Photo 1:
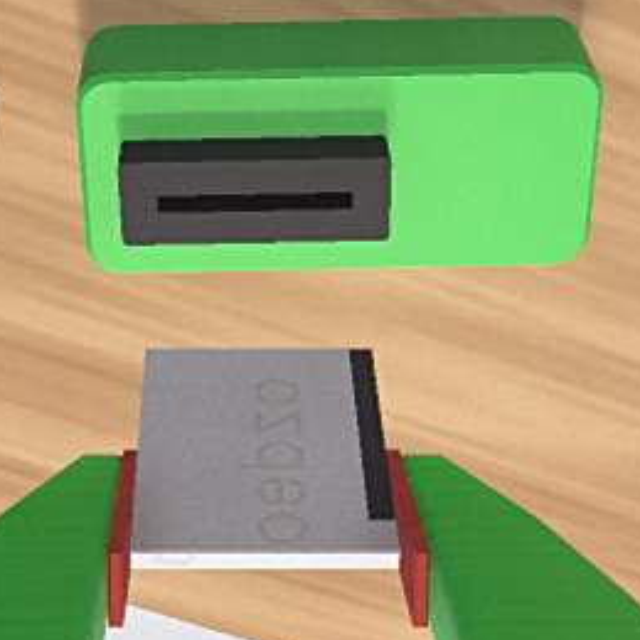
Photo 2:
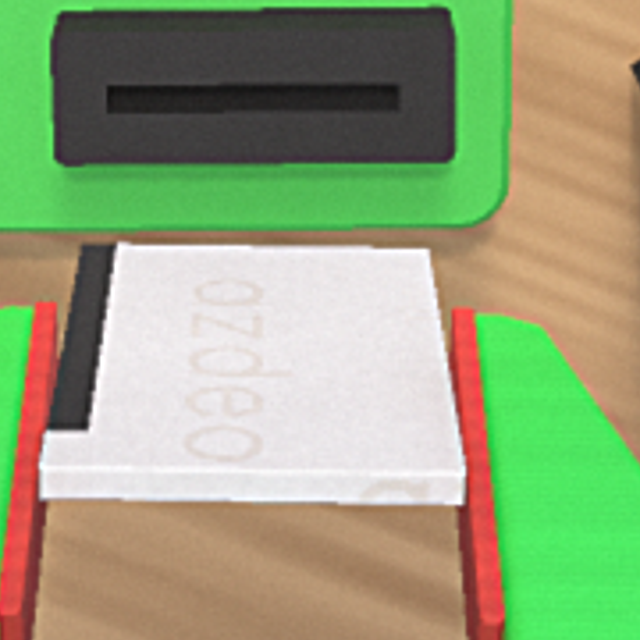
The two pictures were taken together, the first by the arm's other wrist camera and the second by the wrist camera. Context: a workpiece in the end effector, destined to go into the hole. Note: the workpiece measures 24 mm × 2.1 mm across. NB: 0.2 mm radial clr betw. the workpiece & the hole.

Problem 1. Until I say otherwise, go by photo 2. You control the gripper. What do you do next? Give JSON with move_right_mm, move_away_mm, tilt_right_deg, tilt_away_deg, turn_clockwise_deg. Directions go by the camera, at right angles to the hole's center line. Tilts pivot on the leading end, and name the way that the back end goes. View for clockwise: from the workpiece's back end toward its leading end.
{"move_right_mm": -0.2, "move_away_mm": 0.0, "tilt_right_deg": 0, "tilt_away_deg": 0, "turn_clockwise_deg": -1}
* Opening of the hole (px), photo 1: [255, 202]
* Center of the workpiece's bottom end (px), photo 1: [258, 355]
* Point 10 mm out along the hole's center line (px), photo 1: [256, 244]
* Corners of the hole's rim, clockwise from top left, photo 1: [156, 195], [353, 191], [353, 209], [157, 213]
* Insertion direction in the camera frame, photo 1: [0.00, -0.50, 0.87]
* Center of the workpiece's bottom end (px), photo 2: [254, 259]
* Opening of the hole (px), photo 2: [253, 98]
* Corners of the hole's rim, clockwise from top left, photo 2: [106, 85], [400, 82], [400, 111], [107, 114]
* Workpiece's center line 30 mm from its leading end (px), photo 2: [252, 469]
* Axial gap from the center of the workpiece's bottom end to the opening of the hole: 33.2 mm
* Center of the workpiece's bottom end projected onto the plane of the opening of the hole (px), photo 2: [255, 98]
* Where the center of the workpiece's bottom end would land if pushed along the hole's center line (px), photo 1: [253, 202]
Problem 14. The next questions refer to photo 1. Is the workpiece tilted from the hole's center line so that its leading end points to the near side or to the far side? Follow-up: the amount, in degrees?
0°
